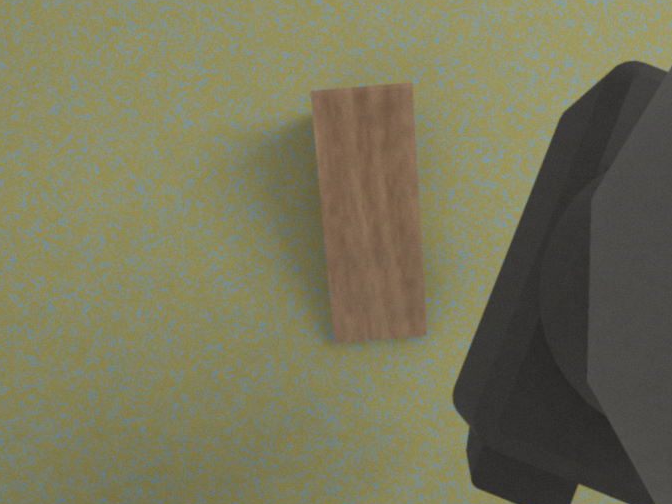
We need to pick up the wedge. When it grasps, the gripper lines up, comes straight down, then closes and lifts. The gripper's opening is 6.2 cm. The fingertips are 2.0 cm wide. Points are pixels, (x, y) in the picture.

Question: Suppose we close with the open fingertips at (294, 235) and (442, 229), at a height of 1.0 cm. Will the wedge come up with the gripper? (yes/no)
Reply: yes
